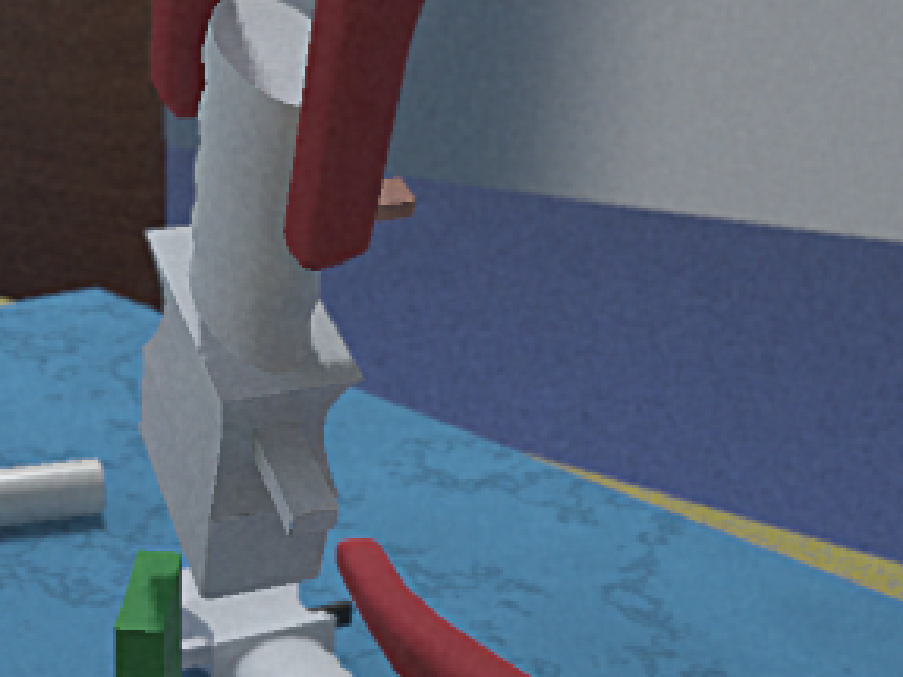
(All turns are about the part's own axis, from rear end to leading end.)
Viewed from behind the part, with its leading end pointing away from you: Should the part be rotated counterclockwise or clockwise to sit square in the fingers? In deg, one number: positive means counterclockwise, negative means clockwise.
9
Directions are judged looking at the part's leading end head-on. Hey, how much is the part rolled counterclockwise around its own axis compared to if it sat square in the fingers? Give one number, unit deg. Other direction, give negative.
9
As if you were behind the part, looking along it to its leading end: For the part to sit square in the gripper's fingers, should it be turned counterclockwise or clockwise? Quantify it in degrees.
9° counterclockwise
